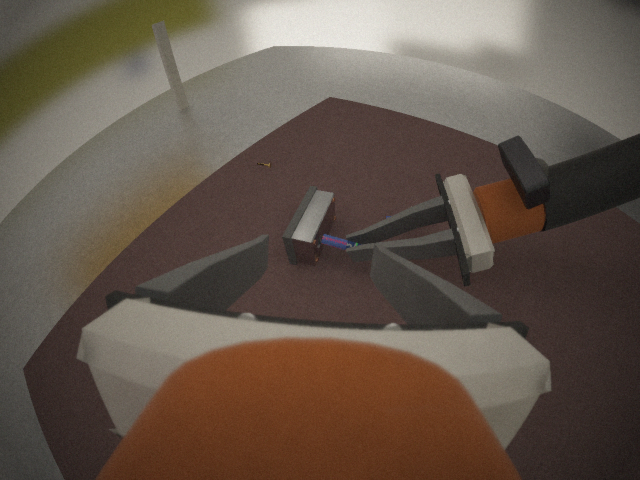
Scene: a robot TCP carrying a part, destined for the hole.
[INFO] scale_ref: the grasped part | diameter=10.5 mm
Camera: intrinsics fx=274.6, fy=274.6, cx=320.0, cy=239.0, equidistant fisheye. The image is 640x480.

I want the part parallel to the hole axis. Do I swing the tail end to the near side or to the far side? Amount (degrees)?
near side, 5 degrees
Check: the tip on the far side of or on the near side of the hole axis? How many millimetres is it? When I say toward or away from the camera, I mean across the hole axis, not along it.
Unclear from this view: somewhere between 16.0 mm to the near side and 1.0 mm to the far side. A closer look or another angle would help.
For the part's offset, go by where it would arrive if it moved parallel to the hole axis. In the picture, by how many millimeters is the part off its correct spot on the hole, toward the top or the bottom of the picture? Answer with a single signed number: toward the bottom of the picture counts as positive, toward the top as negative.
-3.7 mm
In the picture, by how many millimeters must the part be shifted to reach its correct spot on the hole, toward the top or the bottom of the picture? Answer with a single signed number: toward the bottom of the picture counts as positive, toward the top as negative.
+3.7 mm
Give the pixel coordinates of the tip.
(322, 238)
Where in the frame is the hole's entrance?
(319, 241)
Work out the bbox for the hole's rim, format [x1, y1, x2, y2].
[317, 236, 321, 246]
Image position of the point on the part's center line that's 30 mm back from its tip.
(350, 246)
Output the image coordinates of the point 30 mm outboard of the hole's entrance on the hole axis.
(347, 247)
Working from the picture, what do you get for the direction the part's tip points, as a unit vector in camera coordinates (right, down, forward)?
[-0.95, -0.26, 0.17]
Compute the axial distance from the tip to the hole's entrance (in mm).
3.3 mm
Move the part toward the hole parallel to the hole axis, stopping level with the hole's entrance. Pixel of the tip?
(319, 238)
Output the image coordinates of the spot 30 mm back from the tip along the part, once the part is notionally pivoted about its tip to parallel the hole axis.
(350, 244)
